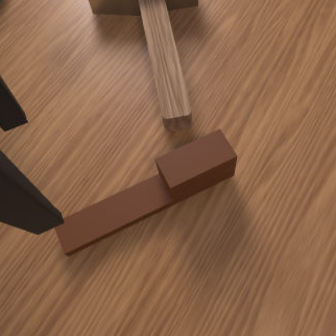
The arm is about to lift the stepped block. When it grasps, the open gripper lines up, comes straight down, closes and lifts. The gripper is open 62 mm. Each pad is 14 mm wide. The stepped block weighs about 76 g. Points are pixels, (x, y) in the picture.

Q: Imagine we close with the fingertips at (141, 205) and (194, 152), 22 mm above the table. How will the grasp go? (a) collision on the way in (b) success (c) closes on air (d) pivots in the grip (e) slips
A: a
